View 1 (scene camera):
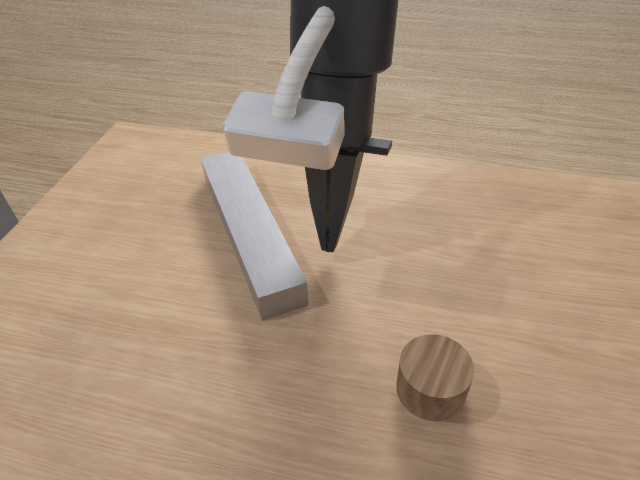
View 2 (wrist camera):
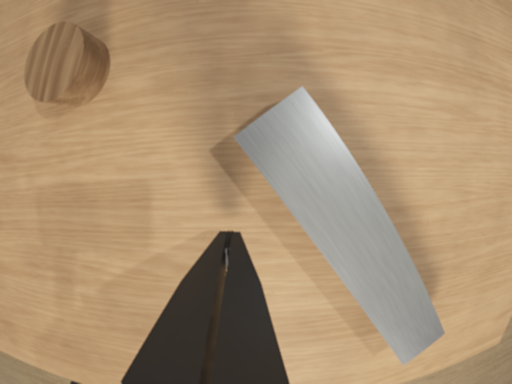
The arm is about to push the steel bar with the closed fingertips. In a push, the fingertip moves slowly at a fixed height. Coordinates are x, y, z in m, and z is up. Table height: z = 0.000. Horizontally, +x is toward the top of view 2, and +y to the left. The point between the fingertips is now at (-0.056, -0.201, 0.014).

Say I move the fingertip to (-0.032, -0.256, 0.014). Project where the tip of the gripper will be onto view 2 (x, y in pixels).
(329, 197)

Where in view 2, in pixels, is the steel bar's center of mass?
(366, 256)

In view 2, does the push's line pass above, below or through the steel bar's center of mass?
Above it

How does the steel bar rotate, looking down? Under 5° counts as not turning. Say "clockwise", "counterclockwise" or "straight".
clockwise
